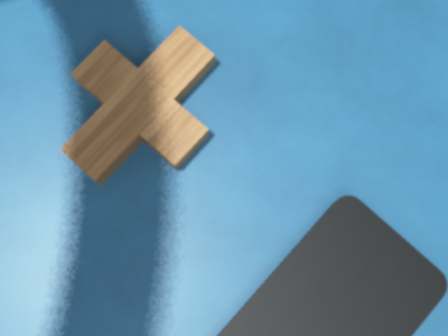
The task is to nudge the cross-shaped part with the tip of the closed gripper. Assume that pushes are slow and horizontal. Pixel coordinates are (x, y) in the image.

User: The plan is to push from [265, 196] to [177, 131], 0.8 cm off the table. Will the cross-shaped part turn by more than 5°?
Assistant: No.
